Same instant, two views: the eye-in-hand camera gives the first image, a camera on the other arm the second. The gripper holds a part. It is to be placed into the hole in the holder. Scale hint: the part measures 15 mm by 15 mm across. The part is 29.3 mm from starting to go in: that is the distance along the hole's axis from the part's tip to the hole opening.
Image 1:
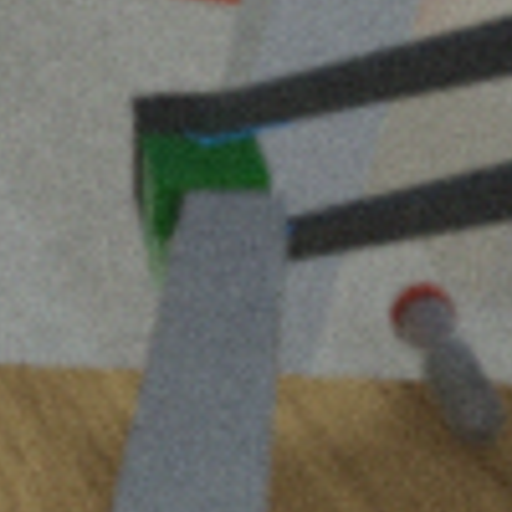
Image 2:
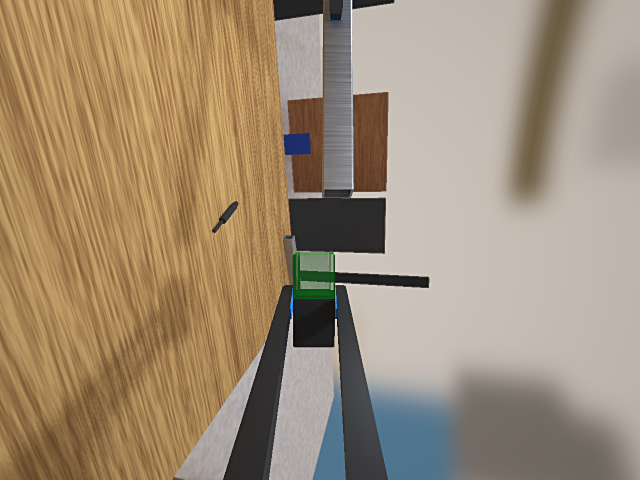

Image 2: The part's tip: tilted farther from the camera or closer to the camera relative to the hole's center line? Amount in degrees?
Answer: closer, 11°

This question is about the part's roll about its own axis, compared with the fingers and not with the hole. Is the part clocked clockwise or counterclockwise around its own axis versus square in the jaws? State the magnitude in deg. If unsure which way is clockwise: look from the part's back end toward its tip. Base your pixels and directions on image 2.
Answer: 0°

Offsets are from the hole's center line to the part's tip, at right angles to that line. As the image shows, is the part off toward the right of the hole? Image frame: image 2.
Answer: Yes

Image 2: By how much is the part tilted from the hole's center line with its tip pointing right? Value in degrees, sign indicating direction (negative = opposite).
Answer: 0
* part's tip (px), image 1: (235, 240)
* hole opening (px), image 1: (212, 233)
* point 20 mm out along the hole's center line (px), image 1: (228, 284)
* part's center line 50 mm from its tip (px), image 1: (210, 405)
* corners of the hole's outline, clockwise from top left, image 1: (165, 191), (259, 187), (257, 274), (166, 278)
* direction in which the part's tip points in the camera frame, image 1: [0.10, -0.51, 0.85]
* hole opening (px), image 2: (314, 252)
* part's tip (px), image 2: (337, 193)
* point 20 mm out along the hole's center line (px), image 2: (314, 212)
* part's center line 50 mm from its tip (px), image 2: (337, 99)
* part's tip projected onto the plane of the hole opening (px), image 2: (337, 252)
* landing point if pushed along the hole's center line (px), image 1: (211, 169)

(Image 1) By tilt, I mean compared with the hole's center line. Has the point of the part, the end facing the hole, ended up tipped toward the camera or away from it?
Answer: Away from it
